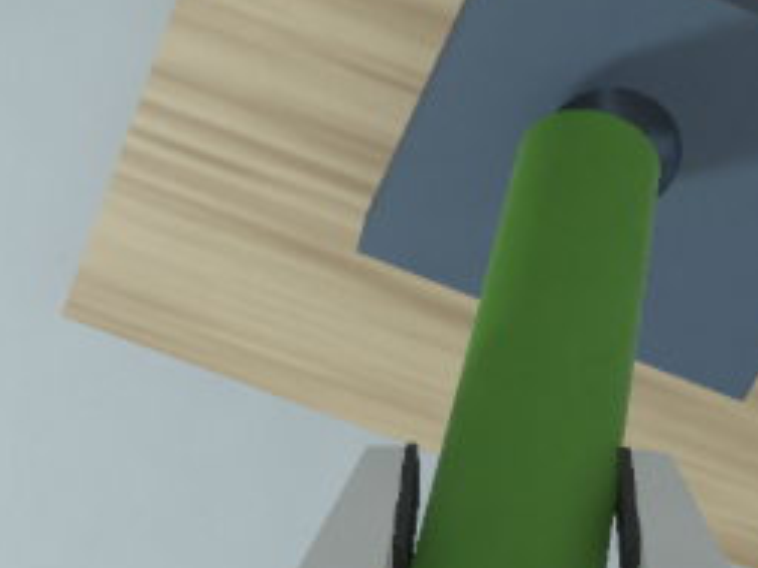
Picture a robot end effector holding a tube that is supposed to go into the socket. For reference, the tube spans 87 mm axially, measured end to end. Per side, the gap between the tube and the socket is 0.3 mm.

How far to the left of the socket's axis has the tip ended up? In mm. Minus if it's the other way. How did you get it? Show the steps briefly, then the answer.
Tip at (588,163), socket at (611,152)
Gap along the axis ≈ 7.3 mm
Pushed straight in, it lands at (587,144)
Its miss has a component of 23.4 px left
Scale that way ≈ 5.81 px/mm
Offset = 23.4 / 5.81 = 4.0 mm
Answer: 4.0
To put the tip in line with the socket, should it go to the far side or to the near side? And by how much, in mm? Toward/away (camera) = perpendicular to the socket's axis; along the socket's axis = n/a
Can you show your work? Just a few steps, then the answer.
Tip at (588,163), socket at (611,152)
Gap along the axis ≈ 7.3 mm
Pushed straight in, it lands at (587,144)
Its miss has a component of 10.1 px to the near side
Scale that way ≈ 5.24 px/mm
Offset = 10.1 / 5.24 = 1.9 mm
Answer: far side, 1.9 mm
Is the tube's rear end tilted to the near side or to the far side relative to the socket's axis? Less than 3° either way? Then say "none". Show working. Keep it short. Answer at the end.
Tip at (588,163)
50 mm back along its center line: (540,411)
If it were straight, that would be at (604,331)
The difference has a component of 85.5 px to the far side
At about 6.25 px/mm, that's 85.5 / 6.25 = 13.7 mm
Its rear end leans asin(13.7 / 50) = 16° that way, so its tip points to the near side
Answer: far side
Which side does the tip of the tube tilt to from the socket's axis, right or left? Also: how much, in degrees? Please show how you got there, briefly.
Tip at (588,163)
50 mm back along its center line: (540,411)
If it were straight, that would be at (604,331)
The difference has a component of 75.3 px left
At about 7.44 px/mm, that's 75.3 / 7.44 = 10.1 mm
Its rear end leans asin(10.1 / 50) = 12° that way, so its tip points right
Answer: right, 12°
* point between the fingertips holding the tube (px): (517,473)
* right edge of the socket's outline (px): (681,144)
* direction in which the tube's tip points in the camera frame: [0.18, -0.63, 0.75]
